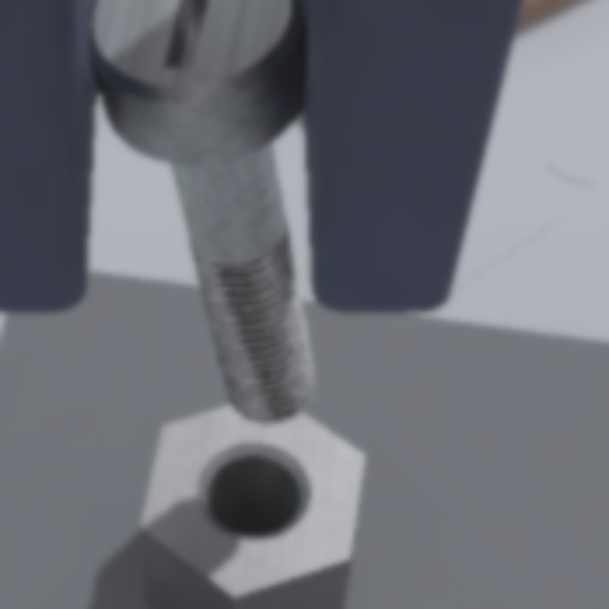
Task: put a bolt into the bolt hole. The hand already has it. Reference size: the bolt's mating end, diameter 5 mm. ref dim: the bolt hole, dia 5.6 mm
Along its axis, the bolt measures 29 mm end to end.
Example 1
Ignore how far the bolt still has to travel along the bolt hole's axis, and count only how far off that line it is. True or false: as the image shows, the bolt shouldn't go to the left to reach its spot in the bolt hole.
False

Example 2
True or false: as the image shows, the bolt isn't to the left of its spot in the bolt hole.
True

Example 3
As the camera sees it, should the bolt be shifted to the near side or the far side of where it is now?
the near side

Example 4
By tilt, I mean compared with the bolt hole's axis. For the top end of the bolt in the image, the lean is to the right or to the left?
left
